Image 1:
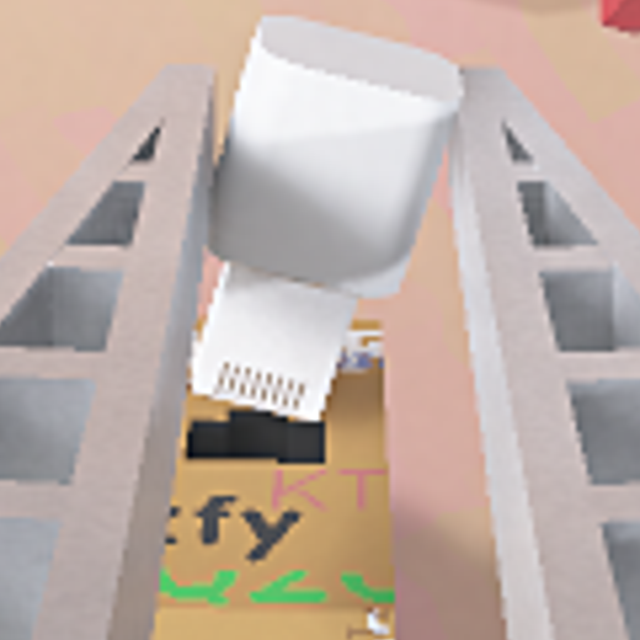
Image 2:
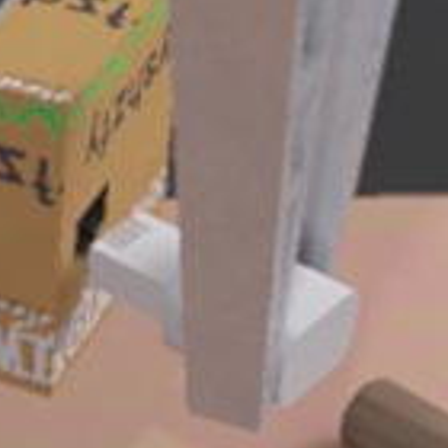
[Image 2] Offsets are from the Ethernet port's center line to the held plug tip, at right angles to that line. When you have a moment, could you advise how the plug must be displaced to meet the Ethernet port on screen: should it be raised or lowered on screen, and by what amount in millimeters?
Raised, 2.6 mm

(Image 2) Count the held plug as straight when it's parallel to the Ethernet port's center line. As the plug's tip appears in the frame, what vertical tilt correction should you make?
Tip tilted down

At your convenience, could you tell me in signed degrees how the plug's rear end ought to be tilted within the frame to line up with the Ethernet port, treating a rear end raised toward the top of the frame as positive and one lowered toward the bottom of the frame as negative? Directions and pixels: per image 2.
+9.2°

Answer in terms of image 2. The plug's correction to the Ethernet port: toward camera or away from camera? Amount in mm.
Toward camera, 2.2 mm.

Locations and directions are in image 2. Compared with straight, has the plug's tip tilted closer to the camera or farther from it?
Farther from the camera.
